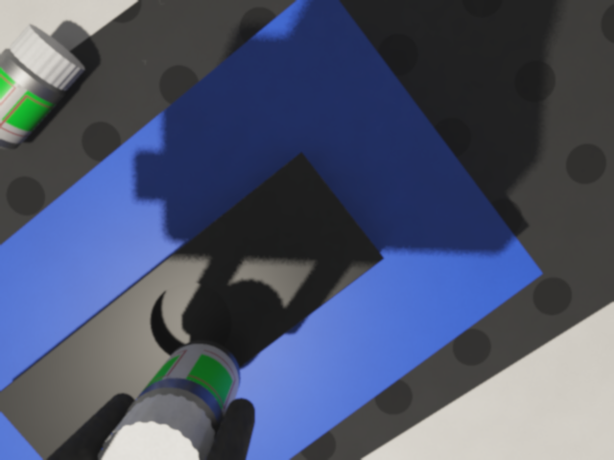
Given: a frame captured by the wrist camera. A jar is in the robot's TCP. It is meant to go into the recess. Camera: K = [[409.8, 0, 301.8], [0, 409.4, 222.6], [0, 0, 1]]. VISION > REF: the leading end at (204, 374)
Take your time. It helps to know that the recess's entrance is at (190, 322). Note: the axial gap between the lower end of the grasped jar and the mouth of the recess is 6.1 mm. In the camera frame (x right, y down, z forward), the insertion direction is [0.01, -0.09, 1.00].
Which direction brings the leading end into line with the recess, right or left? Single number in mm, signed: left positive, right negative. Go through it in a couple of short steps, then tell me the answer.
Leading end at (204, 374), recess at (190, 322)
Gap along the axis ≈ 6.1 mm
Pushed straight in, it lands at (208, 366)
Its miss has a component of 16.7 px right
Scale that way ≈ 2.82 px/mm
Offset = 16.7 / 2.82 = 5.9 mm
Final answer: 5.9
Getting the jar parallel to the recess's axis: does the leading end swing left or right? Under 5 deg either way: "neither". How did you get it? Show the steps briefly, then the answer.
Leading end at (204, 374)
30 mm back along its center line: (175, 425)
If it were straight, that would be at (176, 425)
The difference has a component of 0.7 px left
At about 3.73 px/mm, that's 0.7 / 3.73 = 0.2 mm
Its rear end leans asin(0.2 / 30) = 0° that way
Final answer: neither
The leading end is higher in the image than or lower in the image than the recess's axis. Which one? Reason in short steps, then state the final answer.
Leading end at (204, 374), recess at (190, 322)
Gap along the axis ≈ 6.1 mm
Pushed straight in, it lands at (208, 366)
Its miss has a component of 43.3 px down in the image
Scale that way ≈ 2.74 px/mm
Offset = 43.3 / 2.74 = 15.8 mm
Final answer: Lower
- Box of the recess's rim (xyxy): [150, 282, 231, 362]
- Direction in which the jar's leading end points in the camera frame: [0.02, -0.10, 1.00]
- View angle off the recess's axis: 24 deg
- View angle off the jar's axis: 29 deg
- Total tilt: 0 deg
